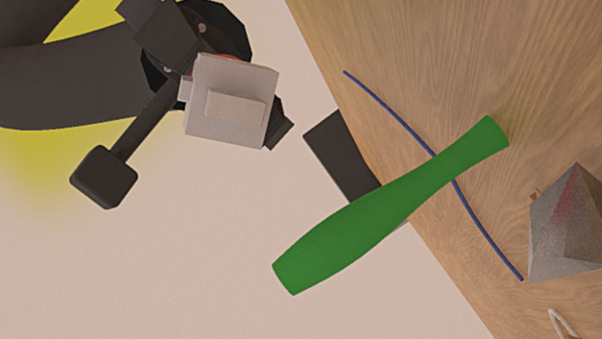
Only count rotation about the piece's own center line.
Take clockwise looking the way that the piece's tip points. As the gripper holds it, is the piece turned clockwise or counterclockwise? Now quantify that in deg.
30° clockwise

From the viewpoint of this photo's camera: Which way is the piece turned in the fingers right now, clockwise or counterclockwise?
Counterclockwise
